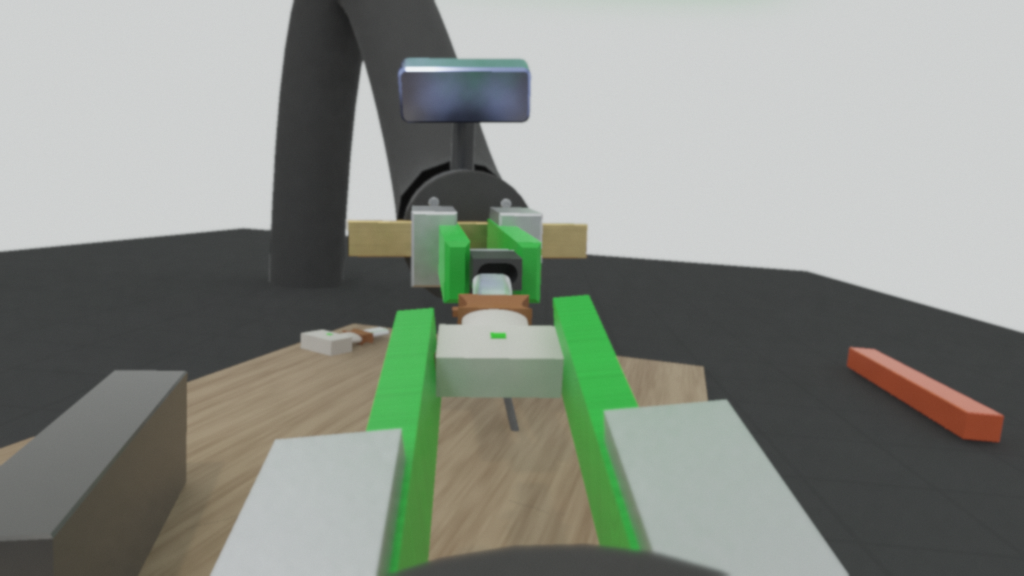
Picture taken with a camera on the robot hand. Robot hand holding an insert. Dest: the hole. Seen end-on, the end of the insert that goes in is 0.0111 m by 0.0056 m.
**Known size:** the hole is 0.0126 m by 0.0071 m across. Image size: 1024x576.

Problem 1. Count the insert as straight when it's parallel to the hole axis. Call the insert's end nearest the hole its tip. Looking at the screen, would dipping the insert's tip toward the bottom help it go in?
Yes
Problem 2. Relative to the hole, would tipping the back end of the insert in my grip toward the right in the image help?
Yes
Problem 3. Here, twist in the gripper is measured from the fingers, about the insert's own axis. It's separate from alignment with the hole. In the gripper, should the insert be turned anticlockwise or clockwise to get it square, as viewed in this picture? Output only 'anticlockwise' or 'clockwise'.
anticlockwise
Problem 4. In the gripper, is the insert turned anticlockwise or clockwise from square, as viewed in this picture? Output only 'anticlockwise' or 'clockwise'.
clockwise
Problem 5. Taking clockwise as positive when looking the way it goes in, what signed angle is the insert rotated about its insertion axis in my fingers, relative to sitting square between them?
6°
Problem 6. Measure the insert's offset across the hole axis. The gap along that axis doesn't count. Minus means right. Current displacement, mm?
3 mm
